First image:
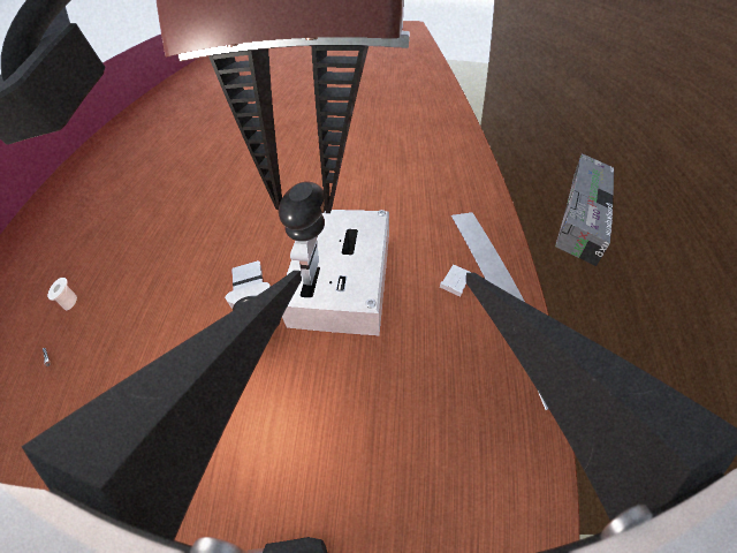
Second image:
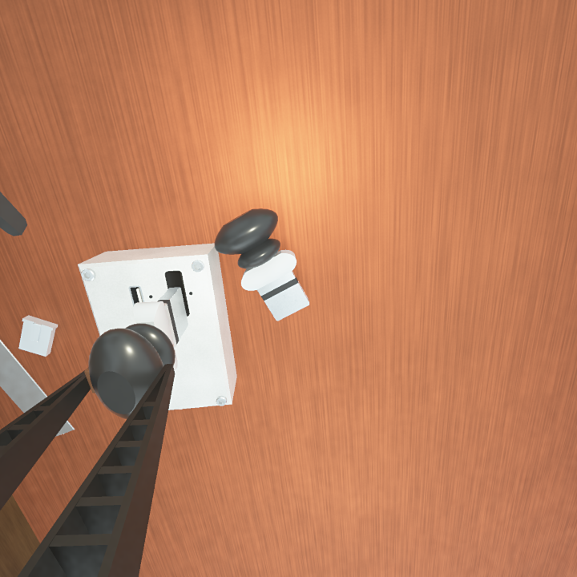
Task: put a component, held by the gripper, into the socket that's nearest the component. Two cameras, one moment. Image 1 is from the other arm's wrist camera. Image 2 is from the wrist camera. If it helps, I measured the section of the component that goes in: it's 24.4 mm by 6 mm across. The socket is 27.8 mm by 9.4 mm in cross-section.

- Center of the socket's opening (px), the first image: [310, 281]
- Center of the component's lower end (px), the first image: [311, 272]
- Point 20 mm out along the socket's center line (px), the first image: [305, 262]
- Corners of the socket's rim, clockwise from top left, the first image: [308, 266], [320, 266], [312, 298], [299, 297]
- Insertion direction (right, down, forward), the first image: [0.06, 0.65, 0.76]
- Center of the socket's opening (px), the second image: [177, 294]
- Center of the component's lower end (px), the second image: [179, 306]
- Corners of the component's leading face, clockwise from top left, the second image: [170, 287], [180, 287], [188, 324], [178, 324]
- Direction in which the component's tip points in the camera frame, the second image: [0.00, -0.39, 0.92]
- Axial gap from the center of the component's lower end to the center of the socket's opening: 1.5 mm
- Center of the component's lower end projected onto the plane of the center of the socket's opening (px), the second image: [180, 305]
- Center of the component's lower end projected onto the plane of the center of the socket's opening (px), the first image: [311, 274]
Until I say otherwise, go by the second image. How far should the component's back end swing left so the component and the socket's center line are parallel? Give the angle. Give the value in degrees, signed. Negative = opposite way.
-3
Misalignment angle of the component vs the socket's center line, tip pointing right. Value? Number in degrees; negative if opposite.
3
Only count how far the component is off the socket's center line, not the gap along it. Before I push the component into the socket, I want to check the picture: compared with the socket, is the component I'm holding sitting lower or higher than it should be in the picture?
lower
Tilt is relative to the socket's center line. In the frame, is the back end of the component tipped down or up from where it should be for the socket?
down
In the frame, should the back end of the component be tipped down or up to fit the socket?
up
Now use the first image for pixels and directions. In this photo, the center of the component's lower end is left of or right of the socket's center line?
Right
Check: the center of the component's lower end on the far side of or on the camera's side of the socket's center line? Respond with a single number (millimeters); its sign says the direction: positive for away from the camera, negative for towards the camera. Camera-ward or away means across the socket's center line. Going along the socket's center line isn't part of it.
6.2
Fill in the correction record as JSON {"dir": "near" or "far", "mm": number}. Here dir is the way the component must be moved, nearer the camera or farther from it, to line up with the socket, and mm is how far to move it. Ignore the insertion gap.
{"dir": "near", "mm": 6.2}
